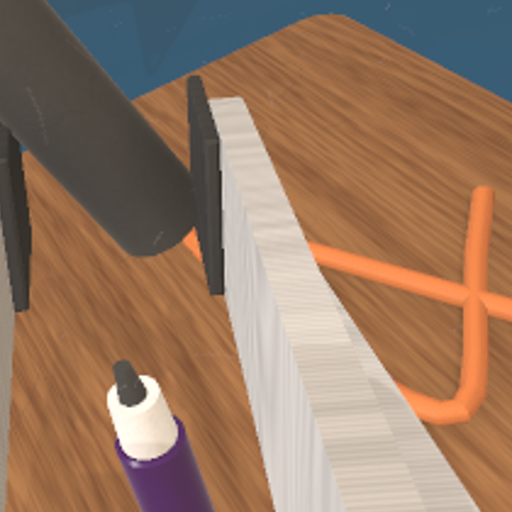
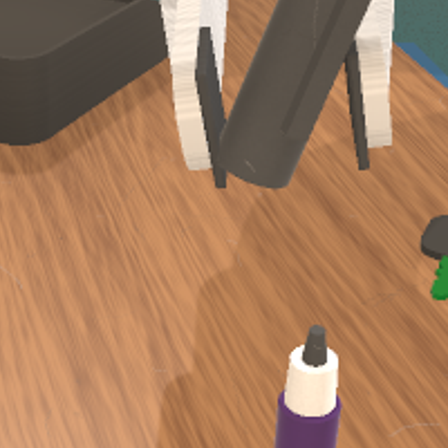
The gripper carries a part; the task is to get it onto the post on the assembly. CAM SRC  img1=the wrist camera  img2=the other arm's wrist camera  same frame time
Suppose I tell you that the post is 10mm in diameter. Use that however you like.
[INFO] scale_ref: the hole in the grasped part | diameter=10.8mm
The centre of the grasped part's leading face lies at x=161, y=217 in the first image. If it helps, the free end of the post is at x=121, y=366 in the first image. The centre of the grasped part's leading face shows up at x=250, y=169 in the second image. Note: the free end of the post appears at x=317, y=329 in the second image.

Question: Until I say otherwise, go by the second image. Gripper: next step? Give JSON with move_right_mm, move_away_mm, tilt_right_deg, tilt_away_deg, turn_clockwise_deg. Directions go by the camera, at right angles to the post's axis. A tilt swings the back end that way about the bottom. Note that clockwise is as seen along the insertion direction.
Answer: {"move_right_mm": 14.4, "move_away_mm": -3.9, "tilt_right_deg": -17, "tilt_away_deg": -8, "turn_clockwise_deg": 0}
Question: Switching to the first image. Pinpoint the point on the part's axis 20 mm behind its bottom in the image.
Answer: x=80, y=126
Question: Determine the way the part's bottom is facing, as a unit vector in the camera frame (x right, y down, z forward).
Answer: [0.59, 0.61, 0.53]
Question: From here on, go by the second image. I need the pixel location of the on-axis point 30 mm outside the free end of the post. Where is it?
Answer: x=333, y=186
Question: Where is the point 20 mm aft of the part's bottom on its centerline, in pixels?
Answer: x=295, y=65
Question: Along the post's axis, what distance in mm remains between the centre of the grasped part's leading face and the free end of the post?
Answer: 29.9 mm
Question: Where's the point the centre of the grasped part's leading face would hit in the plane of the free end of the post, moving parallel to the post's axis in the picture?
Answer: x=241, y=311
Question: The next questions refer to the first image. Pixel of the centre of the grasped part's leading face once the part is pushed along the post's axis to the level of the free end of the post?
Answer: x=211, y=367
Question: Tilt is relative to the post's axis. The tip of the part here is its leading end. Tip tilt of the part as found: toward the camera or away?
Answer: As found, the tip is tilted 4° away from the camera.
